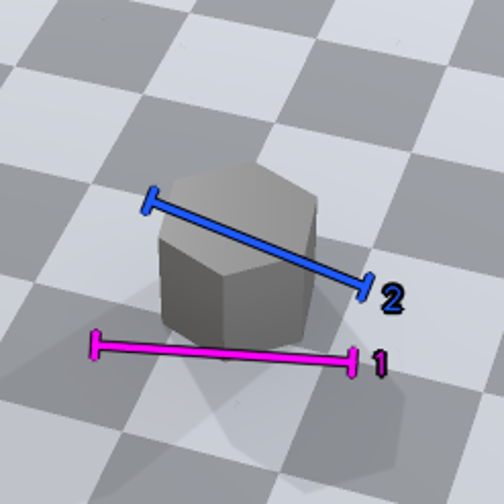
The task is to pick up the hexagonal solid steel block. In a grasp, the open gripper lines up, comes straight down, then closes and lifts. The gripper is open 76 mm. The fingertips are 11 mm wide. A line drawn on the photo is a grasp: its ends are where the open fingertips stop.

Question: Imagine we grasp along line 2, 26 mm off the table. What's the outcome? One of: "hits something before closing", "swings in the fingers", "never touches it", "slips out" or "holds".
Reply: holds
